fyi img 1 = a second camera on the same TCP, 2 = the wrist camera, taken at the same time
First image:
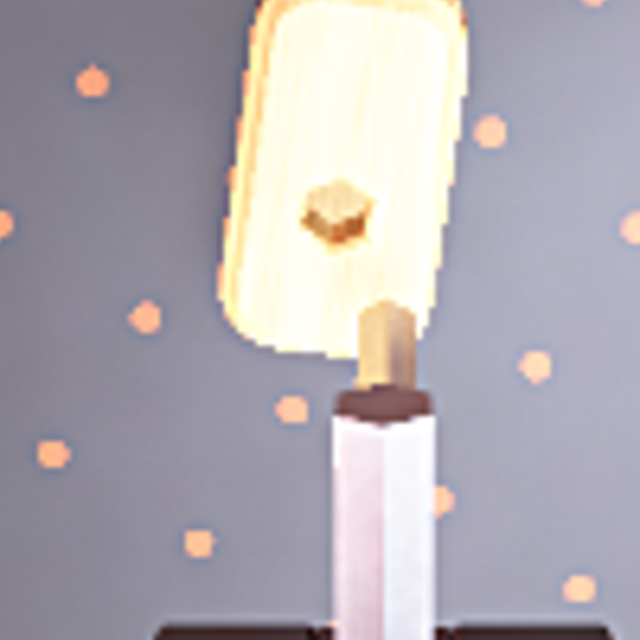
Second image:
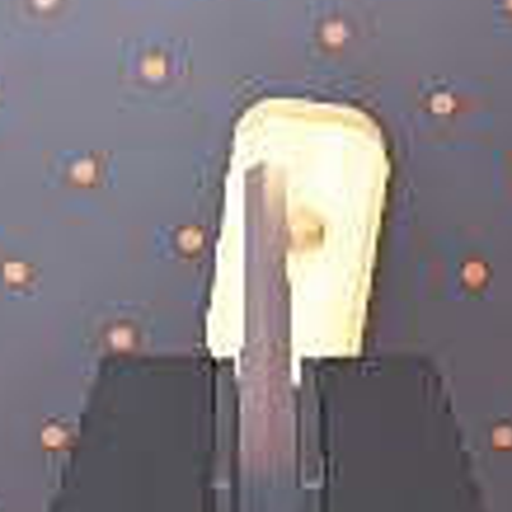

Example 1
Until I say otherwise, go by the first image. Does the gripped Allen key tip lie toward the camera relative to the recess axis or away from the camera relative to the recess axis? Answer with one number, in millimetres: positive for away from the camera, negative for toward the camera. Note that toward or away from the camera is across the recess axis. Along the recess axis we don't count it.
+7

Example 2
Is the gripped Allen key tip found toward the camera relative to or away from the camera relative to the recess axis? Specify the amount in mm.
7 mm away

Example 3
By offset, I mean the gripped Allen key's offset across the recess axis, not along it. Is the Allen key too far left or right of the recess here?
right

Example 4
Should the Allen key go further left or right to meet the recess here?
left

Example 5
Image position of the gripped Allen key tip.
(386,325)

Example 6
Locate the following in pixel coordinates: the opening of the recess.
(335,215)

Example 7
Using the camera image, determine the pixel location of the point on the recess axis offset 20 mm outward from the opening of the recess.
(328,312)

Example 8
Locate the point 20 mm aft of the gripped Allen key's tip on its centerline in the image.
(386,436)

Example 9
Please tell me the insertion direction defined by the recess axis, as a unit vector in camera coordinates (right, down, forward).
[0.00, -0.22, 0.97]

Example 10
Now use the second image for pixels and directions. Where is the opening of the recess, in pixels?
(302,233)

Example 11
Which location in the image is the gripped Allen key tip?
(265,179)

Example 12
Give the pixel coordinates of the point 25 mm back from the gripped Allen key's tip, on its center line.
(266,277)

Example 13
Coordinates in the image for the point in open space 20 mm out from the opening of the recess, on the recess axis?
(307,313)

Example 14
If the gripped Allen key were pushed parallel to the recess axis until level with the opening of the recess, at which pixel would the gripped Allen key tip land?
(265,166)

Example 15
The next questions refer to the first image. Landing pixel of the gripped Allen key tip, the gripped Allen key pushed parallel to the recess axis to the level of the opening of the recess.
(387,307)

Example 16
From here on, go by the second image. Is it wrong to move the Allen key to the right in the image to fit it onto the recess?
No
